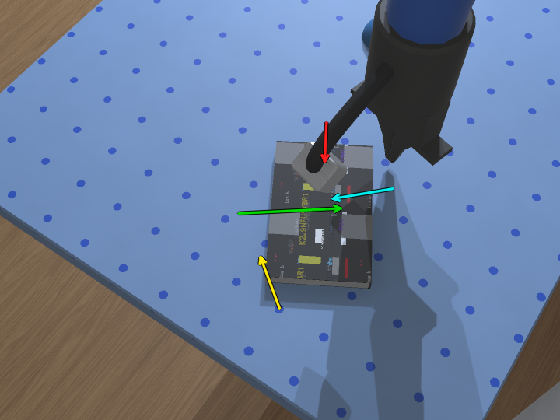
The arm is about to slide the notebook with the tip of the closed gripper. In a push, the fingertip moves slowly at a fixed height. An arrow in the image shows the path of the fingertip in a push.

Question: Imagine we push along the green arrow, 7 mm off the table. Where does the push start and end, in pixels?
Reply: From (238, 213) to (340, 208)

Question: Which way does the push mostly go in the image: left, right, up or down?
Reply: right

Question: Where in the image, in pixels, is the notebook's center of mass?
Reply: (321, 211)

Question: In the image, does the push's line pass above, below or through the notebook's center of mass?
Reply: Through it

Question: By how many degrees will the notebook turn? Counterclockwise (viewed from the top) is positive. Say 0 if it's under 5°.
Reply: 0
